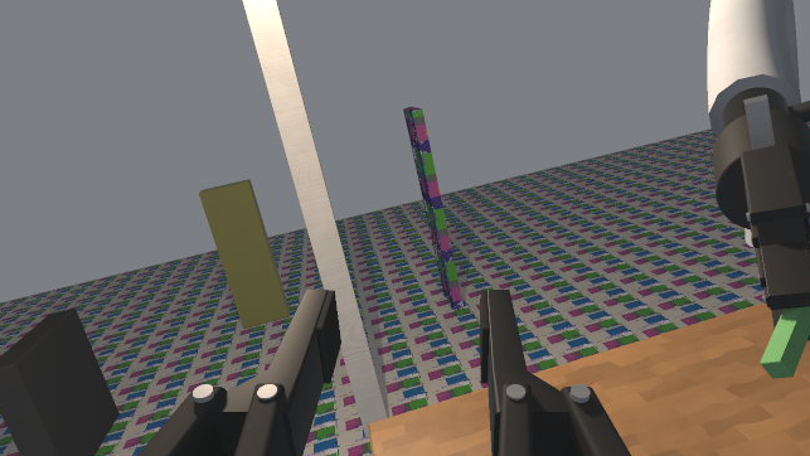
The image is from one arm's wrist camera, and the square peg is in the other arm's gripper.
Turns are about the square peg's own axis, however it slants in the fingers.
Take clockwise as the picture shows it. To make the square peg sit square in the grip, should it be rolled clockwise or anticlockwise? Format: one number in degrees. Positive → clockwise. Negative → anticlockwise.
25
